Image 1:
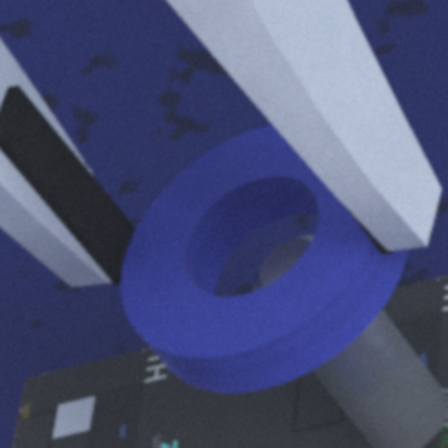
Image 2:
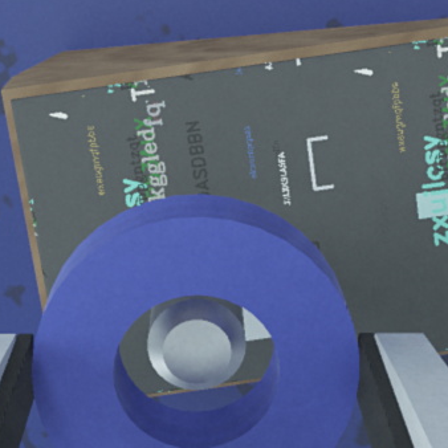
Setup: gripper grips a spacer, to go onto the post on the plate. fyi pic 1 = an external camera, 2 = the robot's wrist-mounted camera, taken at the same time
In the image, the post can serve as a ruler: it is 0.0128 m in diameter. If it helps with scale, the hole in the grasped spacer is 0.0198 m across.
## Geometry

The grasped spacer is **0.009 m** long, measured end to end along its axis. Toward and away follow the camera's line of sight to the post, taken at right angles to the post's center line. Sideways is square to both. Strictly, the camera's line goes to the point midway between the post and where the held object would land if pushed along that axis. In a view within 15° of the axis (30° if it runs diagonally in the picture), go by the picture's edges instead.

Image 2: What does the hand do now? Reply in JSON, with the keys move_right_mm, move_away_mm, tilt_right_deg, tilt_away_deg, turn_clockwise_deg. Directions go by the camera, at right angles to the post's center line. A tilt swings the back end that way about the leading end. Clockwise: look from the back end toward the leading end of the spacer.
{"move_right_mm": 0.0, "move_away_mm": 2.3, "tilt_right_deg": 0, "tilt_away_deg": 0, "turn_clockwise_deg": 0}
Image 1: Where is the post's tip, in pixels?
(289, 264)
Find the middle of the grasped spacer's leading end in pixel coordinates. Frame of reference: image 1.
(280, 272)
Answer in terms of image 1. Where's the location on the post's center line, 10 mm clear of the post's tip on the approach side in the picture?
(255, 221)
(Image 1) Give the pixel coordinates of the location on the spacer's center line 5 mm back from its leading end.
(263, 251)
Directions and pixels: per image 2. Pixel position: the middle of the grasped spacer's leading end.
(196, 340)
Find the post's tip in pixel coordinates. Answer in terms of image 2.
(196, 351)
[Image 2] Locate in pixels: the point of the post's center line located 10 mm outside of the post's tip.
(196, 391)
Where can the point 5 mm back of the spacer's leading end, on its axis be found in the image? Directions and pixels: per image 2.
(196, 358)
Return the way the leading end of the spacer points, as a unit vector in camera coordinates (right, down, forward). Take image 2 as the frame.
[-0.04, -0.19, 0.98]
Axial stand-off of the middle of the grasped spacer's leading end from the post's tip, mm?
1 mm
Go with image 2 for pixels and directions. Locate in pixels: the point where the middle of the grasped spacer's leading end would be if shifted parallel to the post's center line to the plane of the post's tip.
(196, 335)
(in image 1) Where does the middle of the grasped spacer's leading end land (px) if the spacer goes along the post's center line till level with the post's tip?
(285, 278)
